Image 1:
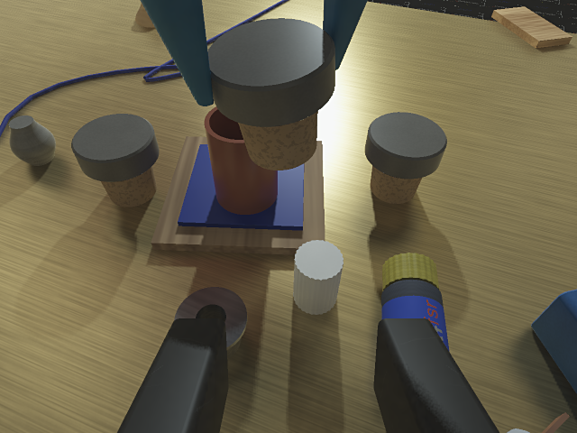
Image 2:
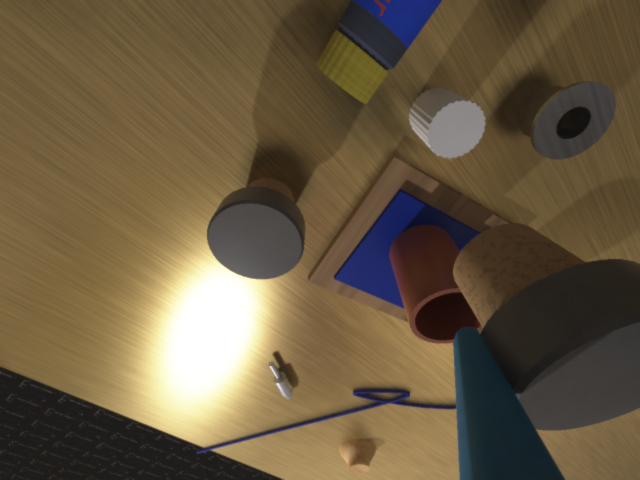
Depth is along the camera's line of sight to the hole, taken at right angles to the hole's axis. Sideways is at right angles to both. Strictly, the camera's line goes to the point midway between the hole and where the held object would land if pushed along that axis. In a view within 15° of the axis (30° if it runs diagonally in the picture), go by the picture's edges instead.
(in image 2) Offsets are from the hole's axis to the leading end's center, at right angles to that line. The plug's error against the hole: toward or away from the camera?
Toward
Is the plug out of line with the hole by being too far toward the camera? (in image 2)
Yes
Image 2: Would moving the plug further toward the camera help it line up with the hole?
No
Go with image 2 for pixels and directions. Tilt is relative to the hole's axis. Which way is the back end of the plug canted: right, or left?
It's canted right.
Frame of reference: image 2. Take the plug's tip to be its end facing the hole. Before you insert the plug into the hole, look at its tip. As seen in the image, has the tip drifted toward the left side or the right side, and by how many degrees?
The left side, 6 degrees
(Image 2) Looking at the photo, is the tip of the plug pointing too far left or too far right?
It's pointing too far left.
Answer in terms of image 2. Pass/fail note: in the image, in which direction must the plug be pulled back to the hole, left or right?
Left
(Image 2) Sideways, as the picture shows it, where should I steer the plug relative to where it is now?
Further left
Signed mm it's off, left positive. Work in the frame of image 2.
-20.8 mm
